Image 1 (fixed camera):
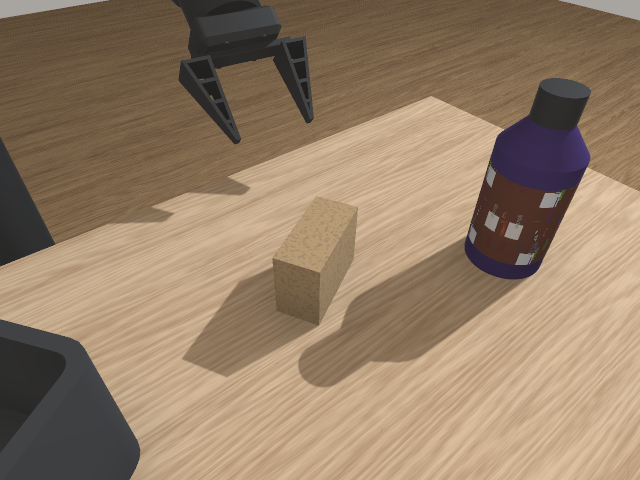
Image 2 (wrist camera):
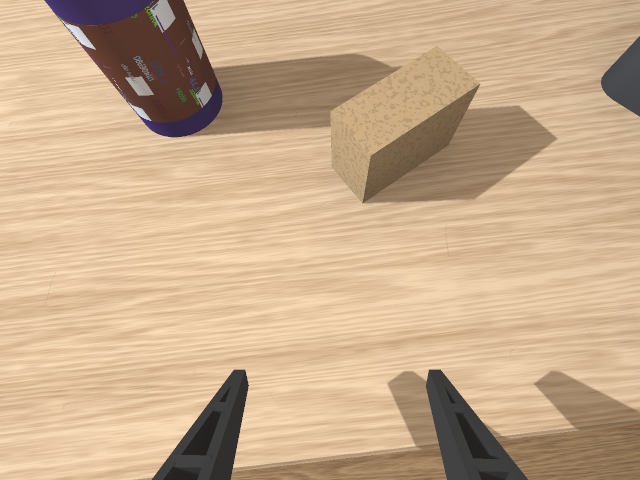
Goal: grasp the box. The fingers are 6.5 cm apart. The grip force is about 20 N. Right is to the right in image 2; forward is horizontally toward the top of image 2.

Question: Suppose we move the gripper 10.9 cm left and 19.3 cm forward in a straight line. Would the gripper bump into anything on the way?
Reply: Yes
